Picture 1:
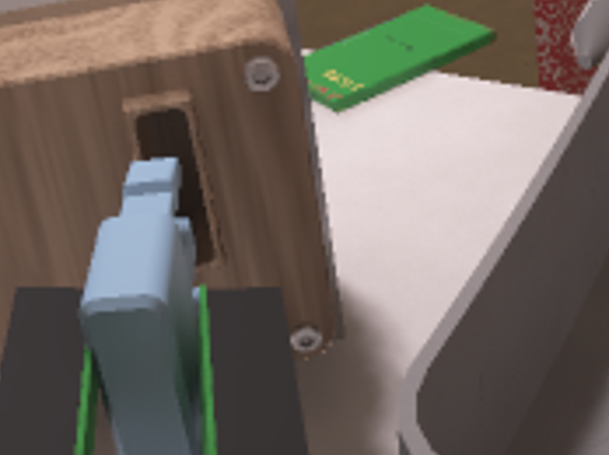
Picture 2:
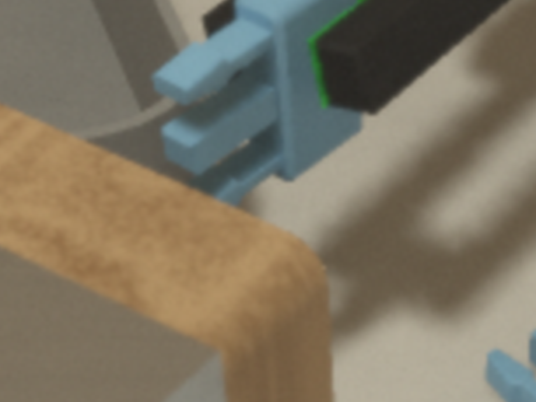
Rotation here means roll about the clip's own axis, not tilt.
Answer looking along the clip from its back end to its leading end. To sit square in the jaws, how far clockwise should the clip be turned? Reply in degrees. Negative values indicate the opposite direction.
10

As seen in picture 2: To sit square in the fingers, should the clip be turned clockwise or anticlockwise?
Anticlockwise

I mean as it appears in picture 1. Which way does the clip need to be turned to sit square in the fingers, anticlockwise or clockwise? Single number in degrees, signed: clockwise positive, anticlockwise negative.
10
